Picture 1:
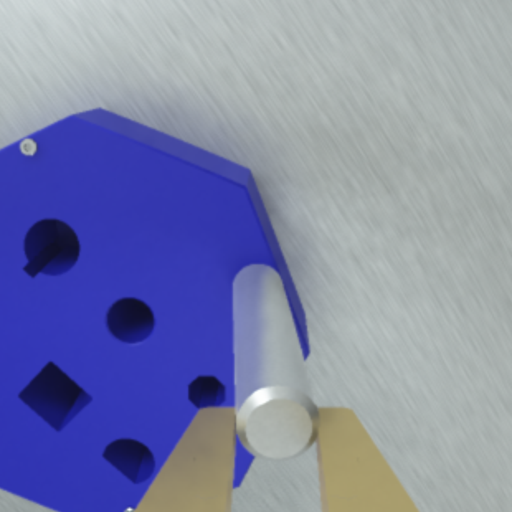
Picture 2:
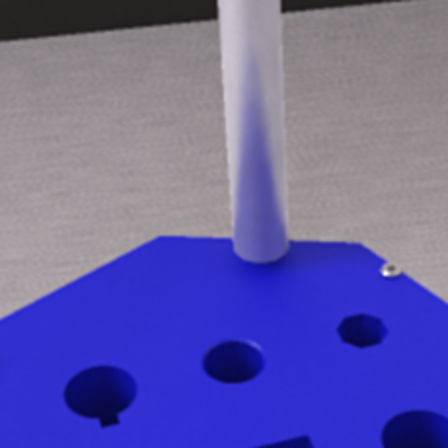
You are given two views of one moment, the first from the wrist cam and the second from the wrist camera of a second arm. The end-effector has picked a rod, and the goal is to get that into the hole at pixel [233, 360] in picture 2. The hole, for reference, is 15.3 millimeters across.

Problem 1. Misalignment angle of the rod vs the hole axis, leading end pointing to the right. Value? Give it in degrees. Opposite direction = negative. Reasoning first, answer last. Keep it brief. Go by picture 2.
Leading end at (261, 250)
50 mm back along its center line: (253, 89)
If it were straight, that would be at (255, 96)
The difference has a component of 1.5 px to the left
At about 3.98 px/mm, that's 1.5 / 3.98 = 0.4 mm
Its rear end leans asin(0.4 / 50) = 0° that way
So: 0
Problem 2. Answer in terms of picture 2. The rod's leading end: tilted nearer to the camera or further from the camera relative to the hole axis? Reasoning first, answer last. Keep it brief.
If it were straight, the rod would be seen about 50° from end-on
It's seen about 54° from end-on
Its rear end leans 54 - 50 = 4° further from the camera, so its leading end points nearer to the camera
So: Nearer
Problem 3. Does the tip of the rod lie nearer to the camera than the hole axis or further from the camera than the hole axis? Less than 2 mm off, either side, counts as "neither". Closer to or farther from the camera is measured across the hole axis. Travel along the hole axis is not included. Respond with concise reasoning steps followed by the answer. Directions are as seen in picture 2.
Picture 2: leading end at (261, 250), hole at (233, 360)
Picture 1: leading end at (257, 286), hole at (130, 321)
Let g be the gap along the axis, d the offset away from picture 2's camera, and s the offset to the right in picture 2
s ≈ 8.6 mm
In picture 2 it looks 29.2 mm out along the axis: 0.72 g + 0.7 d - 0.01 s = 29.2
In picture 1 it looks -27.1 mm out along the axis: 0.39 g - 0.78 d + 0.48 s = -27.1
Solving: g = 1.2 mm, d = 40.6 mm
So: Further
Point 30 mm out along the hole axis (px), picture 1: (110, 359)
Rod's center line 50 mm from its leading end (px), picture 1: (266, 342)
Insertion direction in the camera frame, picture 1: [0.00, -0.47, 0.88]
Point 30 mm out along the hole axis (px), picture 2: (228, 269)
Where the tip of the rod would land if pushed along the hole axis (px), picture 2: (261, 254)
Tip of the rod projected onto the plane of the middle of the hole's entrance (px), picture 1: (257, 285)
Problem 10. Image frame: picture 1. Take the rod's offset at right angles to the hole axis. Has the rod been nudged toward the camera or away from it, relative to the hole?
Toward it
